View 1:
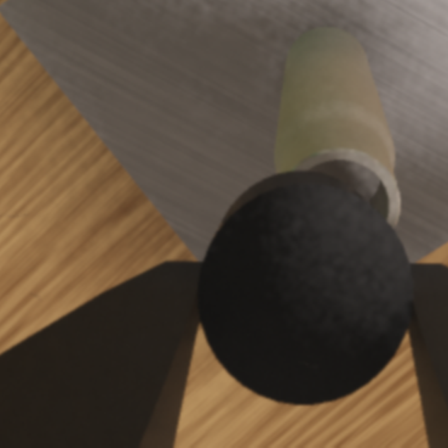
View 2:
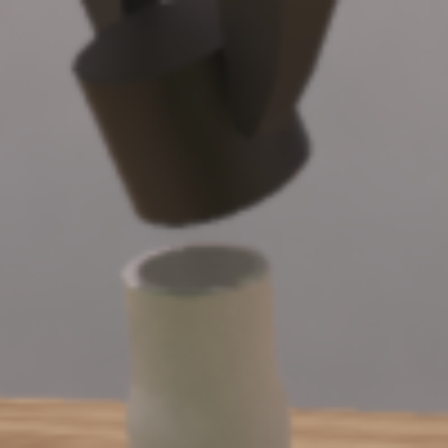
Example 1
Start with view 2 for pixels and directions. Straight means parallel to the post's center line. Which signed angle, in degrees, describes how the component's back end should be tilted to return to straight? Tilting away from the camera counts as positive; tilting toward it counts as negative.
+7.3°
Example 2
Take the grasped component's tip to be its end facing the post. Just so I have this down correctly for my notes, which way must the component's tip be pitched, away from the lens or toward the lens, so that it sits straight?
Toward
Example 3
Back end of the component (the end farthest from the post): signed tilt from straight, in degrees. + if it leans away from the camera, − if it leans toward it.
-7.3°
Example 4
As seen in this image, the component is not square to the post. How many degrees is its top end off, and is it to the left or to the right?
16.8 degrees, to the left
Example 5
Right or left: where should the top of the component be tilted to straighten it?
right
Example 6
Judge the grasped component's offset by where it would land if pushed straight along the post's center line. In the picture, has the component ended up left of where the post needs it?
No
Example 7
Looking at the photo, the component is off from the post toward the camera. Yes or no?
Yes
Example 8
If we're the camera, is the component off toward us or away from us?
toward us
